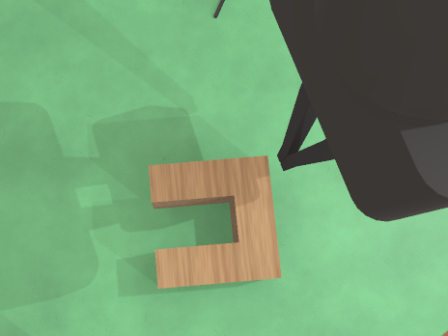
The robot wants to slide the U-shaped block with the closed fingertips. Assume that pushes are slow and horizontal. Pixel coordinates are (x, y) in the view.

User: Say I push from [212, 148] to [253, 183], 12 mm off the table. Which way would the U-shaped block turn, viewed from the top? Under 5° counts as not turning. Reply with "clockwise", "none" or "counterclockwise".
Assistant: clockwise
